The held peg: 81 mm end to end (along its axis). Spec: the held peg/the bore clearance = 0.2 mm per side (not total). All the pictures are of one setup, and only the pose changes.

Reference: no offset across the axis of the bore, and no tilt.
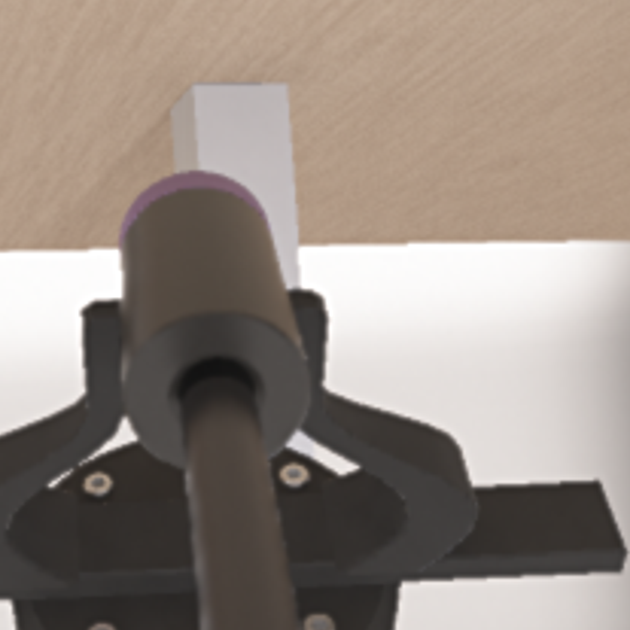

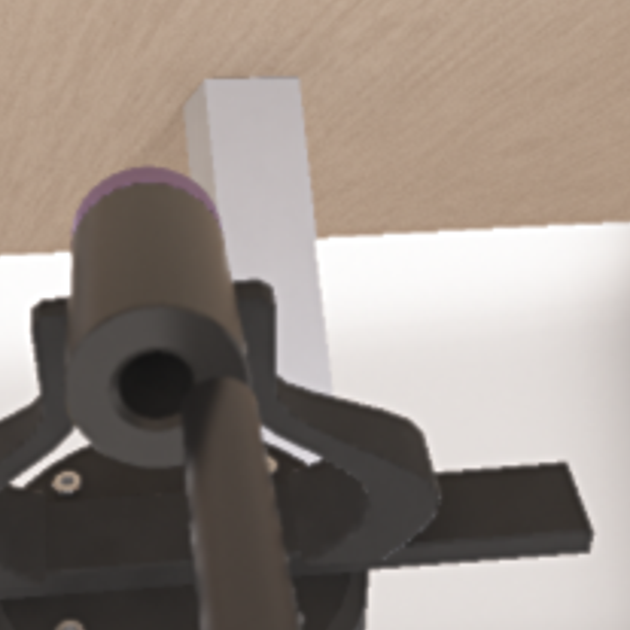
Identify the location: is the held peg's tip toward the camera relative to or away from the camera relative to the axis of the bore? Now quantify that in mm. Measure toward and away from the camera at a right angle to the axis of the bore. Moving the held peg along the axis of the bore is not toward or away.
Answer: away, 1.3 mm
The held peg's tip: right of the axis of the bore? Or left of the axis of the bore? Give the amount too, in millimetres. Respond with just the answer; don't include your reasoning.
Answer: right, 7.2 mm
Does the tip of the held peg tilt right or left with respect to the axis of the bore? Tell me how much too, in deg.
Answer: 0.0 degrees
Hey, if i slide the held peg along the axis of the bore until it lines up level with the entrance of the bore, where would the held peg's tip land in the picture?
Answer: (216, 393)

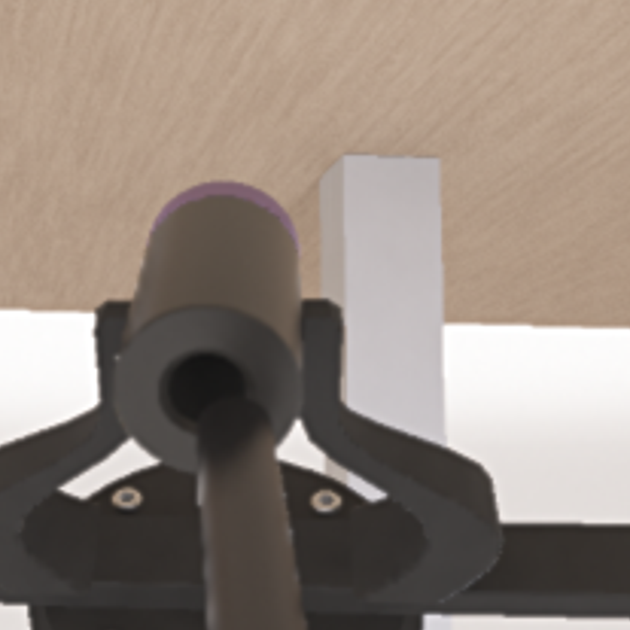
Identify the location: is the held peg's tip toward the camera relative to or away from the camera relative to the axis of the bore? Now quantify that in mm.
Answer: away, 3.8 mm
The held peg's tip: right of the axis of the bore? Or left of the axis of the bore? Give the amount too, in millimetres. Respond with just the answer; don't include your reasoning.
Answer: right, 3.6 mm
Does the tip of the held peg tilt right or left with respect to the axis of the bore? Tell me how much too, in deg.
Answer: left, 4.9 degrees
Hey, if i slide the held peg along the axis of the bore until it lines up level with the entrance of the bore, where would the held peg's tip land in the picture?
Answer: (233, 423)

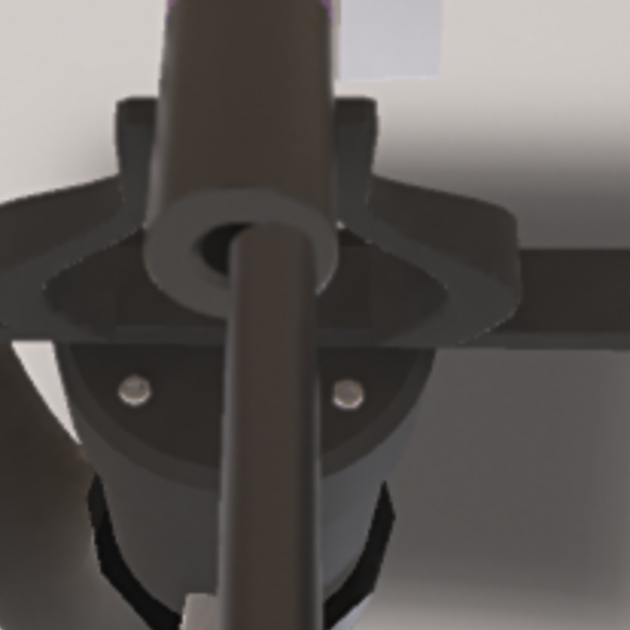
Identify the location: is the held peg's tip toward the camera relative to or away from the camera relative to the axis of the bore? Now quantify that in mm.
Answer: toward, 9.9 mm
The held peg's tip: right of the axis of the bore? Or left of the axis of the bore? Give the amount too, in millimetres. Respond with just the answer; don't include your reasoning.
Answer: right, 3.7 mm
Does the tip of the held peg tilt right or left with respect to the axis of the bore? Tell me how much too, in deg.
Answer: left, 0.2 degrees
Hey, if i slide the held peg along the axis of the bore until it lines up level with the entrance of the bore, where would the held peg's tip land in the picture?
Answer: (273, 197)

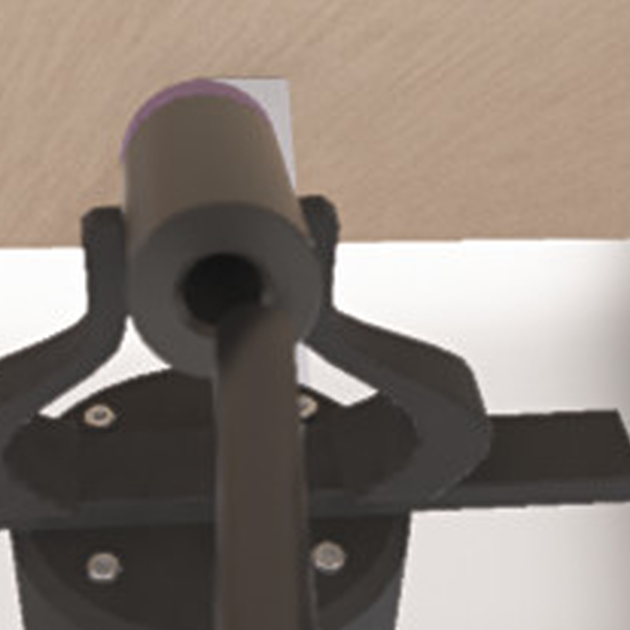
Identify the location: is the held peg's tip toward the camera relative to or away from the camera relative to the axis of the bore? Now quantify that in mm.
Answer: away, 3.9 mm
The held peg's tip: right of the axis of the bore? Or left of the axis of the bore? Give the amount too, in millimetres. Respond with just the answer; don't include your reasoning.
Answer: right, 2.8 mm
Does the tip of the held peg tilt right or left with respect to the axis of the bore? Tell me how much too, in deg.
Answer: right, 5.7 degrees
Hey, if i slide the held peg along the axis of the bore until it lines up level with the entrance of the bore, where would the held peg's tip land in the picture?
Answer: (252, 318)

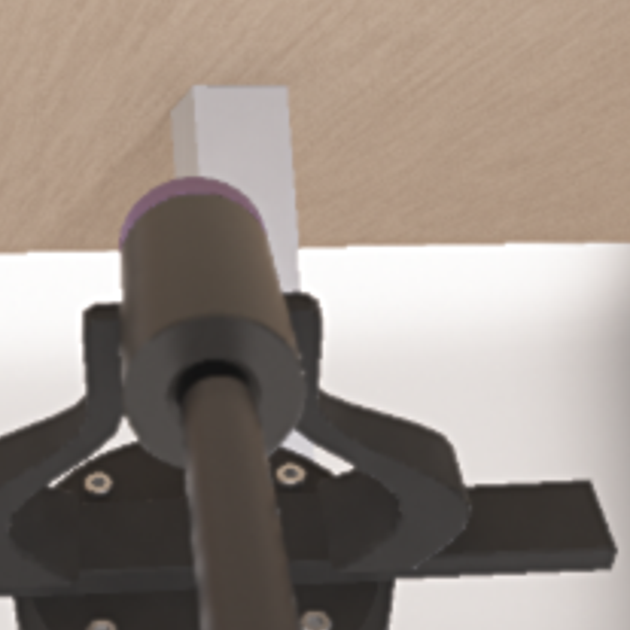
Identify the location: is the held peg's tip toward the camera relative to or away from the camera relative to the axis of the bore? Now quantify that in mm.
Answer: toward, 2.2 mm
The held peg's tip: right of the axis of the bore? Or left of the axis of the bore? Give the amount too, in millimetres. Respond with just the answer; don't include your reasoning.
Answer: right, 0.4 mm
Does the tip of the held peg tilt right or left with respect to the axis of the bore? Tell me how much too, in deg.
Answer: 0.0 degrees
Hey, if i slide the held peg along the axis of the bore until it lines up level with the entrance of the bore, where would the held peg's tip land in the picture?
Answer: (214, 381)

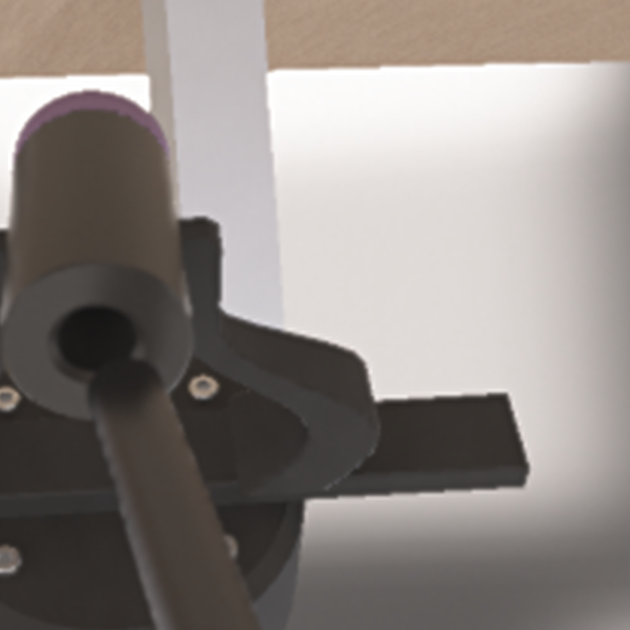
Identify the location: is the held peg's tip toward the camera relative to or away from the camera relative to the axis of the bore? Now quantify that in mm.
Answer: away, 4.0 mm
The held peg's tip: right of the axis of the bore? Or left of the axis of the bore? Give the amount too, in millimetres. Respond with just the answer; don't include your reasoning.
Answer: right, 2.9 mm
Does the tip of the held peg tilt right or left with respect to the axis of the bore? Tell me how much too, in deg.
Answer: left, 8.9 degrees
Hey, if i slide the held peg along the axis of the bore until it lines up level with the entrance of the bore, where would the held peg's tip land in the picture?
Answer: (122, 370)

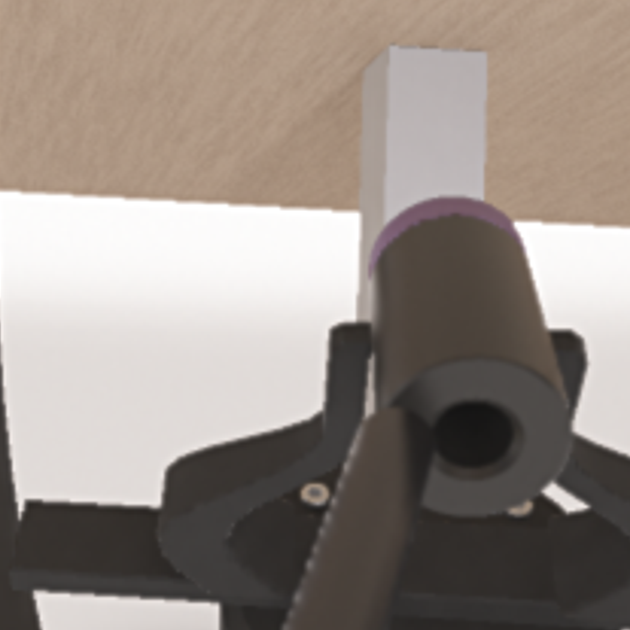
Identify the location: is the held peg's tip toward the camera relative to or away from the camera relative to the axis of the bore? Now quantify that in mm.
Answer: toward, 2.7 mm
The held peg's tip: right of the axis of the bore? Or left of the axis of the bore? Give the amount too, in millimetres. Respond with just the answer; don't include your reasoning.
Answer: left, 8.7 mm
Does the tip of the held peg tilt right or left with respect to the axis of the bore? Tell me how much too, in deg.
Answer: right, 9.4 degrees
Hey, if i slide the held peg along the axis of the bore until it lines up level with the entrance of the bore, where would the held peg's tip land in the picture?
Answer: (397, 428)
